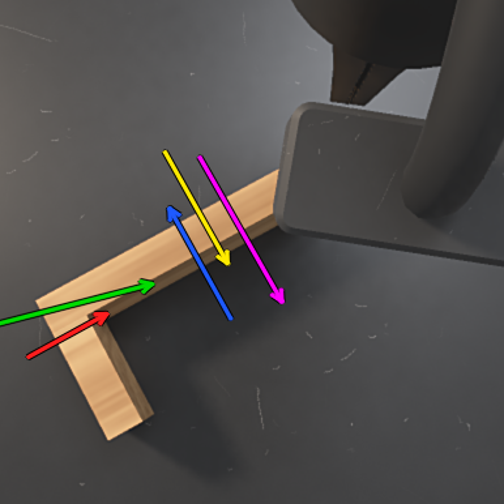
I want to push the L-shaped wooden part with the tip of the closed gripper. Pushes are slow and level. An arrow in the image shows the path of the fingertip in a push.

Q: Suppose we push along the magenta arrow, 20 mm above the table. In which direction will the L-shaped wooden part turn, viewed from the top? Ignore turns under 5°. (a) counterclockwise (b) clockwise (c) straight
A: b
